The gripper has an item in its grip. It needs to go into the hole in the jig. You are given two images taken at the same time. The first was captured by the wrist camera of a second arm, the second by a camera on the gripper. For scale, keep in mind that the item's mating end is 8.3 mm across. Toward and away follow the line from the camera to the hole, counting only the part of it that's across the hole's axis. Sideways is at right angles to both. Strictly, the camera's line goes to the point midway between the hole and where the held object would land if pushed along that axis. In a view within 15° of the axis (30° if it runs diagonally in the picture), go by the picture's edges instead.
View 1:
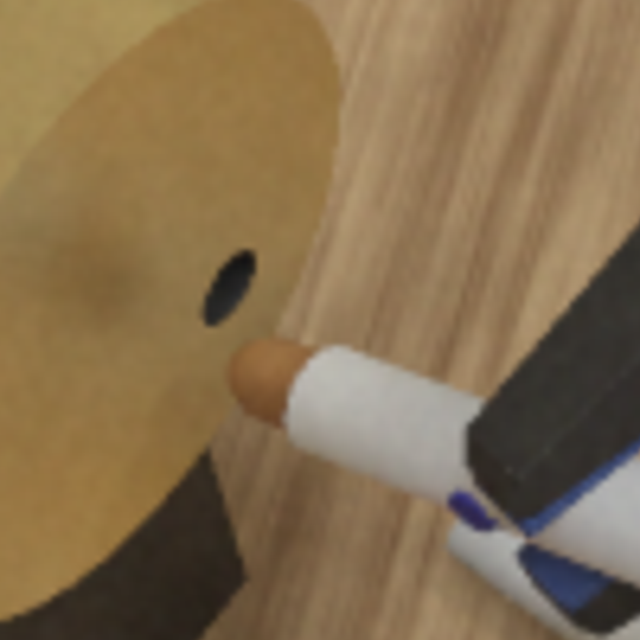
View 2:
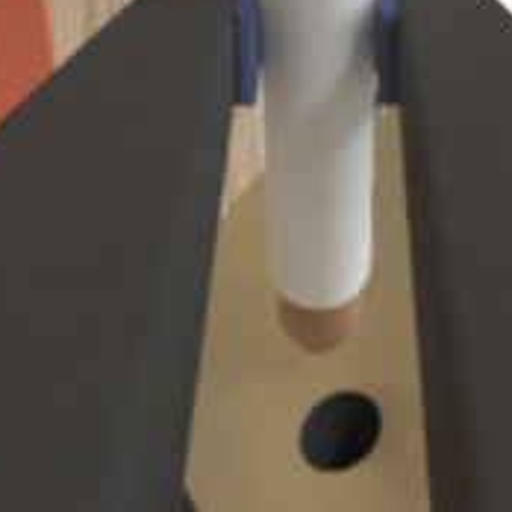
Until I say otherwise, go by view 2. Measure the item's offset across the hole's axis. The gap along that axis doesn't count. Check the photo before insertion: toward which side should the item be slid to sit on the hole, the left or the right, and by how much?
The left, 2.8 mm

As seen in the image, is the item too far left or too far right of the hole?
Too far right

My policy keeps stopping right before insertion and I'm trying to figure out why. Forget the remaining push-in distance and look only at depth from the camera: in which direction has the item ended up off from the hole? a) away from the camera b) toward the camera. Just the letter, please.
a

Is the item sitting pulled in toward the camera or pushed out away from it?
Pushed out away from the camera, 5.9 mm.

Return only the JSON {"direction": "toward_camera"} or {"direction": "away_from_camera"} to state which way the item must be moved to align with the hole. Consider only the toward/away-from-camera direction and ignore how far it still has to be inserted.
{"direction": "toward_camera"}

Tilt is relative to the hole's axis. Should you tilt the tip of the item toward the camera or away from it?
toward

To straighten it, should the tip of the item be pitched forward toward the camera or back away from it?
The tip should be pitched forward toward the camera.

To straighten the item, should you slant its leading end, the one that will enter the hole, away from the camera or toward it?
toward

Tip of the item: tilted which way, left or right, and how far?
17° to the left

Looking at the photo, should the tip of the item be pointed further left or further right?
It should be pointed further right.

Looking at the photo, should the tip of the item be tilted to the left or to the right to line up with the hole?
To the right.
